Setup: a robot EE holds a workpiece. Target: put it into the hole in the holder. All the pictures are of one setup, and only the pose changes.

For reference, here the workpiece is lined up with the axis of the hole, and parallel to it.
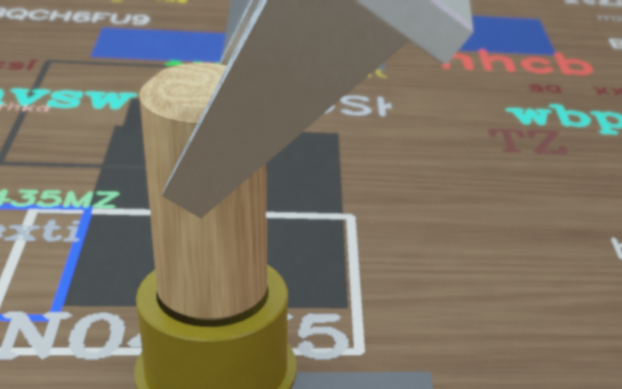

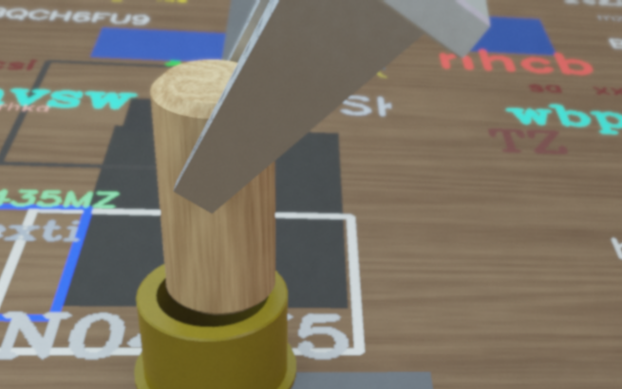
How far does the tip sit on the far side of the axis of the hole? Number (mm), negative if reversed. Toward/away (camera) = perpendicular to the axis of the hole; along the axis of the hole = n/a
2
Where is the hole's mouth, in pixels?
[213, 292]
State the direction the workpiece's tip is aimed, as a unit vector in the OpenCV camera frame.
[-0.10, 0.81, 0.58]
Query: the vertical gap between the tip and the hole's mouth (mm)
0 mm

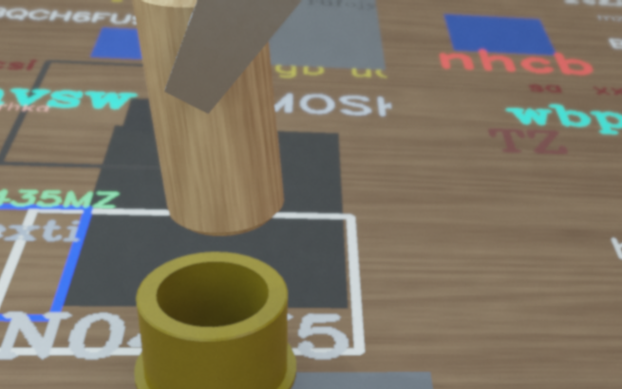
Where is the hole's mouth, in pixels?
[213, 292]
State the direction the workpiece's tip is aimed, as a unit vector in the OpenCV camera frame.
[-0.02, 0.82, 0.57]
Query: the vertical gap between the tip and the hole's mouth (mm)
21 mm

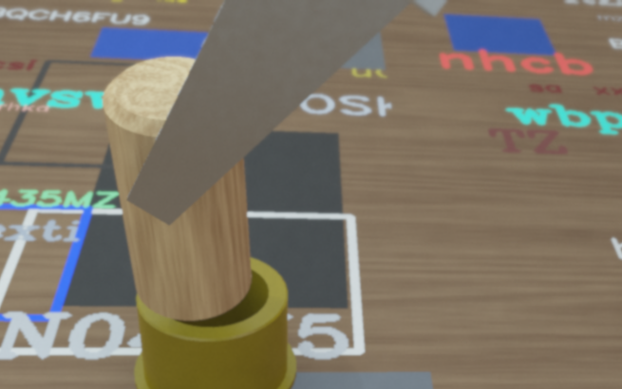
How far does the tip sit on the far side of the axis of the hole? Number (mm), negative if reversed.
-6
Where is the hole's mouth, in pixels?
[213, 292]
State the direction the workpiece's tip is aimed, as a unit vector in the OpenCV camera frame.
[-0.09, 0.71, 0.70]
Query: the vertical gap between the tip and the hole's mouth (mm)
6 mm

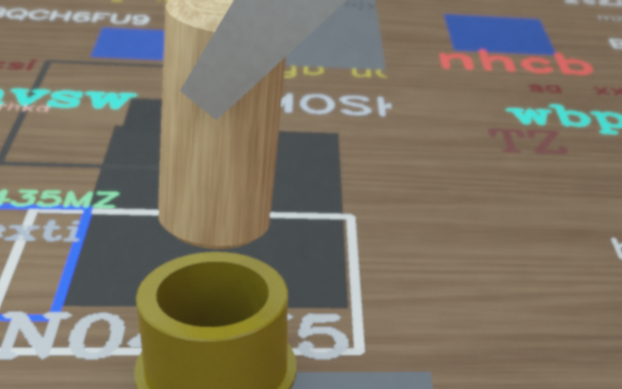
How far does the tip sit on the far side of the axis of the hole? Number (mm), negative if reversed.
7
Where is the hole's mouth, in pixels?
[213, 292]
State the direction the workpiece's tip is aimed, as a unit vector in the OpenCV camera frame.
[-0.18, 0.84, 0.52]
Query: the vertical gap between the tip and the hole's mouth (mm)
12 mm

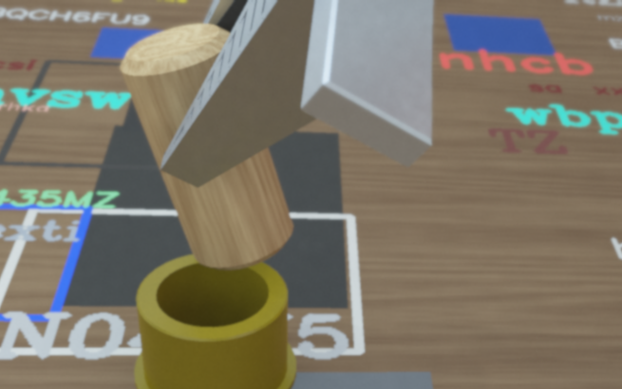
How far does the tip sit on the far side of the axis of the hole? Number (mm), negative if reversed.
13
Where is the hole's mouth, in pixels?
[213, 292]
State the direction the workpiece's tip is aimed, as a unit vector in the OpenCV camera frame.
[0.19, 0.82, 0.54]
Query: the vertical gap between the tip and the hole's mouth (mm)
3 mm
